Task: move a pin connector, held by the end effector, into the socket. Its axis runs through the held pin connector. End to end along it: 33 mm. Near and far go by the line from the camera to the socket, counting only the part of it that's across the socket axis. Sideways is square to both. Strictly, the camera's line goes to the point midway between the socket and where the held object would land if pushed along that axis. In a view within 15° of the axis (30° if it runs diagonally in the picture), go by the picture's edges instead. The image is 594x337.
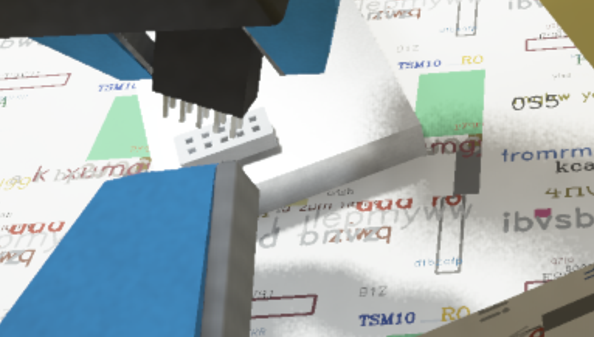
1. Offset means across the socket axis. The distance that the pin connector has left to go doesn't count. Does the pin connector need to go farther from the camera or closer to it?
Farther from the camera, by 10.4 mm.

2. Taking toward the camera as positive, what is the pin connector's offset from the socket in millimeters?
10.4 mm

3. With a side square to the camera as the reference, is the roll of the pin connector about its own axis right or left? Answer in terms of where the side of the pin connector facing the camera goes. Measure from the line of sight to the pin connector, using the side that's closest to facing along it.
left

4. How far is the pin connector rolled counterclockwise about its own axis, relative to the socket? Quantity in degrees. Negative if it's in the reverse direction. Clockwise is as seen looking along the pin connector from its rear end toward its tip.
-33

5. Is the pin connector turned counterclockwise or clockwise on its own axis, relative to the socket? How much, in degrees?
clockwise, 33 degrees
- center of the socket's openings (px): x=222, y=134
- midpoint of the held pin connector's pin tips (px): x=202, y=122
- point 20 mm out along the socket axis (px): x=195, y=63
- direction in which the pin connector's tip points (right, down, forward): [-0.25, 0.82, 0.52]
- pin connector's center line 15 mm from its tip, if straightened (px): x=179, y=64
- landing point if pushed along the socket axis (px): x=221, y=168
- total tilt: 21 degrees
